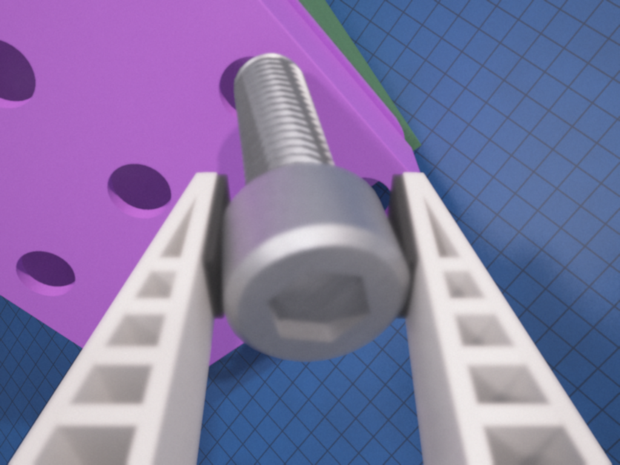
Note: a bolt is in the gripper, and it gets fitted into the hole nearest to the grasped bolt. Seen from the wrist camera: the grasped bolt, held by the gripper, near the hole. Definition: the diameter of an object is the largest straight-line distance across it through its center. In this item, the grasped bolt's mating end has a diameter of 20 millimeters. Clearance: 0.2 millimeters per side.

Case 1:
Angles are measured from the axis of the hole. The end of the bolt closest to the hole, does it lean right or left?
It leans left.
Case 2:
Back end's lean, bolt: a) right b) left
a
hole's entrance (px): (254, 91)
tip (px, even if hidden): (269, 86)
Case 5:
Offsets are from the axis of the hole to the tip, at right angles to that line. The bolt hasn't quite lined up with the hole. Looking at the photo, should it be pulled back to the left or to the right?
It should be pulled back to the left.
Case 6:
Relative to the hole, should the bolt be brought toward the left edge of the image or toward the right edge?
It should be brought toward the left edge.
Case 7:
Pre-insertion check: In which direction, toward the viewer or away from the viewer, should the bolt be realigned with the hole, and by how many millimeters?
Away from the viewer, 5.1 mm
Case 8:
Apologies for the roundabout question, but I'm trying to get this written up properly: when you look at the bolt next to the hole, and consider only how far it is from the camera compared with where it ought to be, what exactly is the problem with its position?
It's too close to the camera
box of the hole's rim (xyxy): [219, 56, 288, 123]
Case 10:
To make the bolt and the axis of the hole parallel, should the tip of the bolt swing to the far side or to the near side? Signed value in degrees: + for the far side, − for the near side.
3.1
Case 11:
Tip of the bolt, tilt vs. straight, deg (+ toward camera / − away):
3.1°
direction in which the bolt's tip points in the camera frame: [-0.15, -0.62, 0.77]
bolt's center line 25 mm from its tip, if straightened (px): (264, 123)
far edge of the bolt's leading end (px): (264, 116)
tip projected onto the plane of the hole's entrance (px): (271, 77)
